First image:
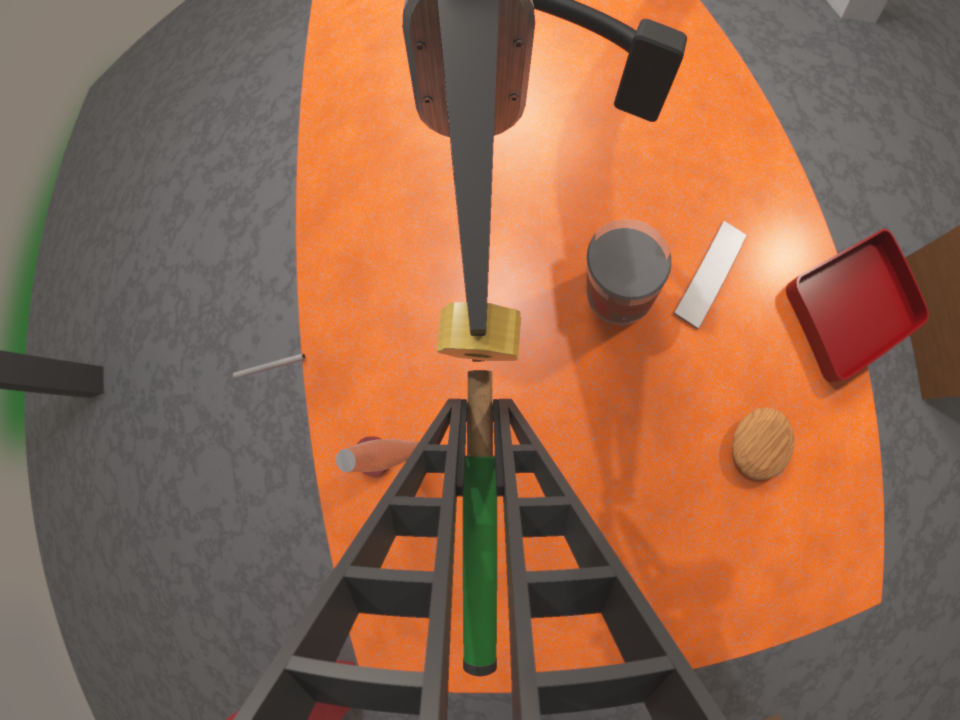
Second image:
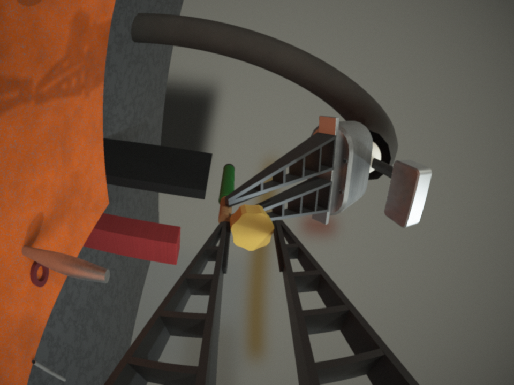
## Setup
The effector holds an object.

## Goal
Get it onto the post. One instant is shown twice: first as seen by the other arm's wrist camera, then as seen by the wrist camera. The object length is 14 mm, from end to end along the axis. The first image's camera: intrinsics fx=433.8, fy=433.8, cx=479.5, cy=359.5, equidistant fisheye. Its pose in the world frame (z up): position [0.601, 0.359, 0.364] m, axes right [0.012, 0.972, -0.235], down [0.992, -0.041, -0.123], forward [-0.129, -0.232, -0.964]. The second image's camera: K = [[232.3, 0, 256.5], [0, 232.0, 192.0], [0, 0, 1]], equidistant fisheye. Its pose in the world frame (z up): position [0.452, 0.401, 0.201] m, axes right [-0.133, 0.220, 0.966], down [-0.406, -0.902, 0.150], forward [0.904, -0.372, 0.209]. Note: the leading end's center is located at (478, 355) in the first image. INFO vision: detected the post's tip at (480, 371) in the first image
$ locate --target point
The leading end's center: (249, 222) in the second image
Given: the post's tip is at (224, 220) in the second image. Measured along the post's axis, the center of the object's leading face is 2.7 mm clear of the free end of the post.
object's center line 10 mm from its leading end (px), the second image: (251, 229)
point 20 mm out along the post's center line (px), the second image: (223, 237)
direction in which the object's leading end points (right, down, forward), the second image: [-0.15, -0.31, 0.94]
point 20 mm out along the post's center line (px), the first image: (480, 317)
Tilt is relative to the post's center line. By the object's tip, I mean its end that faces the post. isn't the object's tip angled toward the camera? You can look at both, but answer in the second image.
no
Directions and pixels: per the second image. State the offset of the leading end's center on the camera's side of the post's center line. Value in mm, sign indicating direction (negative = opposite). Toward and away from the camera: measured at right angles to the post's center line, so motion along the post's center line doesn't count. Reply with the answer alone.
0.0
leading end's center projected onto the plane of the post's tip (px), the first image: (478, 364)
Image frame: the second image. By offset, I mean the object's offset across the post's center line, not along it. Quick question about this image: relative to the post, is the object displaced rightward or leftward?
It's displaced rightward.
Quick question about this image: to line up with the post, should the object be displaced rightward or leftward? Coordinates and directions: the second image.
It should be displaced leftward.
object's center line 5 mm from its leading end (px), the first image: (479, 340)
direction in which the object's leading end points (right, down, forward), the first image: [-0.09, 0.99, -0.11]
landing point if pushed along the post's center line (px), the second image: (249, 220)
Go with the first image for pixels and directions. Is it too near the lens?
Yes
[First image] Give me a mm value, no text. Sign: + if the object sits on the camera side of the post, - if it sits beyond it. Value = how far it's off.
16.5
